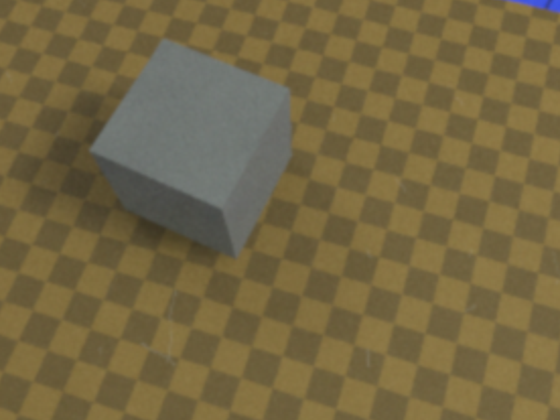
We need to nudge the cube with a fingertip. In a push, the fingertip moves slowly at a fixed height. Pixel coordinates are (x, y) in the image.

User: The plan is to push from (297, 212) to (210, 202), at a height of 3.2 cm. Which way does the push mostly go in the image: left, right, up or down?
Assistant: left

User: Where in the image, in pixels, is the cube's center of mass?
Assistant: (201, 153)

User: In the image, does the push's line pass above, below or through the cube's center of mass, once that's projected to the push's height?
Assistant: Below it

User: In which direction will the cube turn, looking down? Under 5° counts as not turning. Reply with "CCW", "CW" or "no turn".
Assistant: CW
